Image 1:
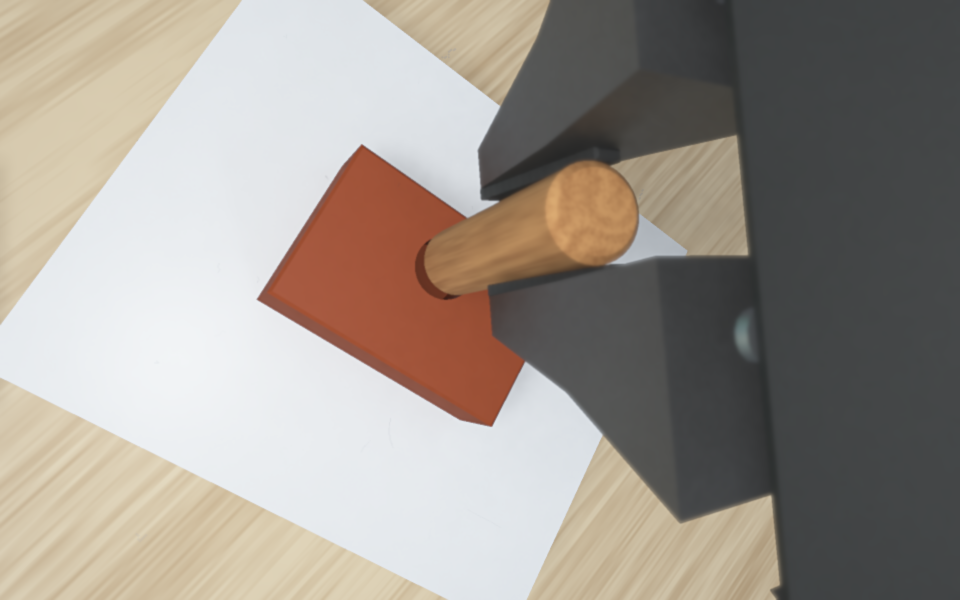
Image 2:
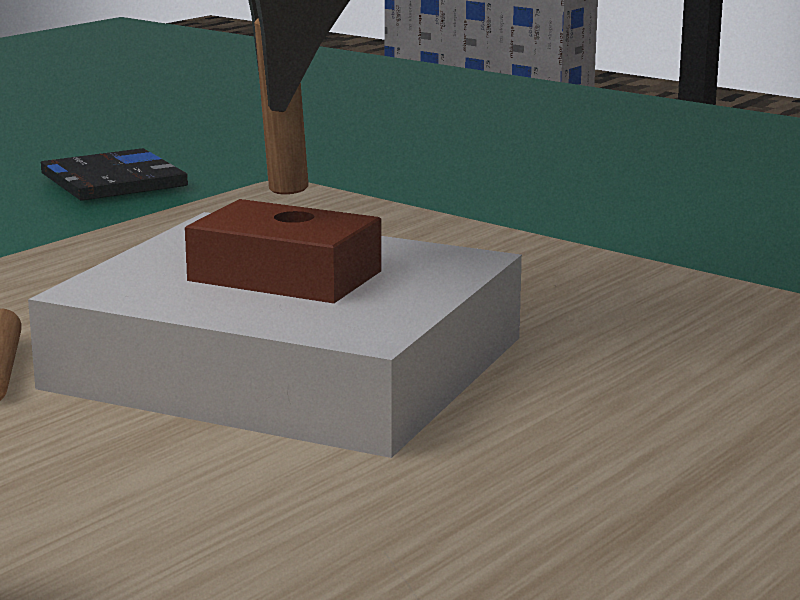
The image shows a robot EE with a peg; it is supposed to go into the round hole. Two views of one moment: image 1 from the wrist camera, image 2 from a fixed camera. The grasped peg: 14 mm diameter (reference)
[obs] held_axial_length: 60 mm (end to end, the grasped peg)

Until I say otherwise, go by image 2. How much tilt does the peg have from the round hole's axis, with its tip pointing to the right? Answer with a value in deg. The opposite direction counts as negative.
3.3

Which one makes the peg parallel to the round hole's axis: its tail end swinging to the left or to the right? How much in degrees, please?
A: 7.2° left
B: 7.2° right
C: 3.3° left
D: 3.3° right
D

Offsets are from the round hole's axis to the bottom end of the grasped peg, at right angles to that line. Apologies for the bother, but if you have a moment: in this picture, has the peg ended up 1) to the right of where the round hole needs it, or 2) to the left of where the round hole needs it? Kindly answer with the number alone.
2

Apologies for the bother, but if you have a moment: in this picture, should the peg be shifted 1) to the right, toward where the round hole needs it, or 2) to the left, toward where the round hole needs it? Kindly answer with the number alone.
1

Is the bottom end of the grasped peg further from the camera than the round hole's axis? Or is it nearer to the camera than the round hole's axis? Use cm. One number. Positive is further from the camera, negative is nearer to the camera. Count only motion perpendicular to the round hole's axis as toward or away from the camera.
-0.01

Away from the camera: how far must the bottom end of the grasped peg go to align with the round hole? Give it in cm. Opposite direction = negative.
0.01
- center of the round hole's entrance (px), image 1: (445, 267)
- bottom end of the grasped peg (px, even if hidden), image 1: (455, 262)
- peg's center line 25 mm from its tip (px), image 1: (498, 246)
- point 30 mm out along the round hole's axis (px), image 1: (502, 249)
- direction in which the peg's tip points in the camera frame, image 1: [-0.34, 0.06, 0.94]
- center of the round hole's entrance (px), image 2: (294, 216)
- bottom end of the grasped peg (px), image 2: (289, 189)
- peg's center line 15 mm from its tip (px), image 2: (285, 148)
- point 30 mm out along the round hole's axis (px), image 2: (292, 133)
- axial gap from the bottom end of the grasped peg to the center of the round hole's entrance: 1.00 cm
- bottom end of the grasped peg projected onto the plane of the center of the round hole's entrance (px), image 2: (289, 217)
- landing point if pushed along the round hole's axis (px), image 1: (438, 267)
